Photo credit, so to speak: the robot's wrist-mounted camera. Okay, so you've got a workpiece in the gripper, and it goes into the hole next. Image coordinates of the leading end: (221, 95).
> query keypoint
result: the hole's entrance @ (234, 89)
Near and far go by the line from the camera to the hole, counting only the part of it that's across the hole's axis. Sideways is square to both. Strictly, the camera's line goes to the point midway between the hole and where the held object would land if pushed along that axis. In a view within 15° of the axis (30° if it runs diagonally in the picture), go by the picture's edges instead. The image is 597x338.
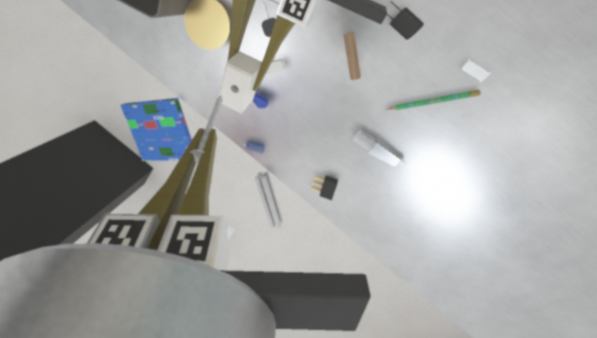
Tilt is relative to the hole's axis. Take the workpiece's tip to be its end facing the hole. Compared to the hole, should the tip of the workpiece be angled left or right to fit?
Right.
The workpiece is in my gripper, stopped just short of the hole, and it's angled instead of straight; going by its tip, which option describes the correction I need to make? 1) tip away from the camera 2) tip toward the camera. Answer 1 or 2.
2
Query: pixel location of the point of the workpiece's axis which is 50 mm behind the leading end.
(199, 153)
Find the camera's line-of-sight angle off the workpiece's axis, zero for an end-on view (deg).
34 degrees
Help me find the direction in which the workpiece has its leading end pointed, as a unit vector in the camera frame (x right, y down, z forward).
[0.02, -0.57, 0.82]
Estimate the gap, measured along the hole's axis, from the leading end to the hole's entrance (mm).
10.0 mm
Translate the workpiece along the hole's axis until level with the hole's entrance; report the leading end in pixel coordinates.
(229, 87)
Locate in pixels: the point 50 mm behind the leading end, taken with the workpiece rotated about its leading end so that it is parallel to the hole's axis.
(165, 150)
